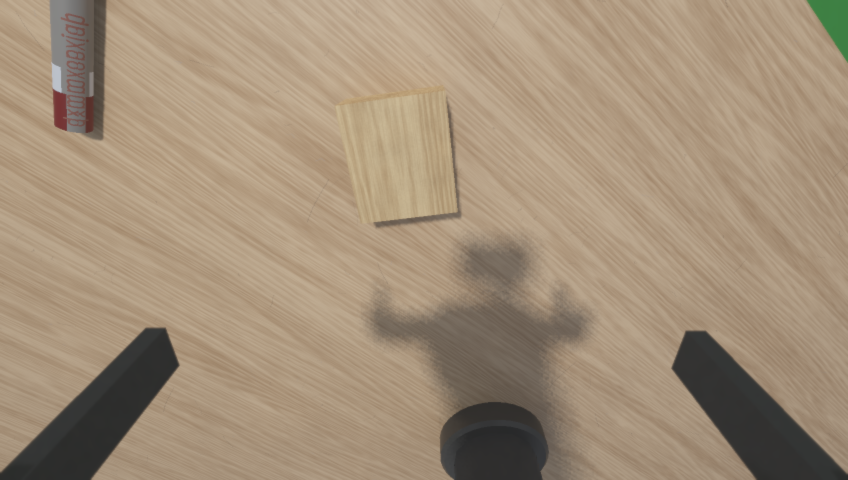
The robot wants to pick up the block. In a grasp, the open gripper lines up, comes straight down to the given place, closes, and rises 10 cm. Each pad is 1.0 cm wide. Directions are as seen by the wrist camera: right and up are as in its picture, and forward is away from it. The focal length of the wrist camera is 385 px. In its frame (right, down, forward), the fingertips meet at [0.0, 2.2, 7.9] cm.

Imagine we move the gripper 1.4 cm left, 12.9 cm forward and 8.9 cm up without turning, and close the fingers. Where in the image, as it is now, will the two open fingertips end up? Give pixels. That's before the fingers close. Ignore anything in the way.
[303, 116] and [493, 116]

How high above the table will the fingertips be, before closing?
0.8 cm

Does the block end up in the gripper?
Yes.

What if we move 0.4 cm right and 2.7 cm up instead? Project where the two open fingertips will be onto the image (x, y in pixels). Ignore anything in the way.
[193, 213] and [695, 215]

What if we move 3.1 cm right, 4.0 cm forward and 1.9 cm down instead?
[357, 371] and [690, 373]
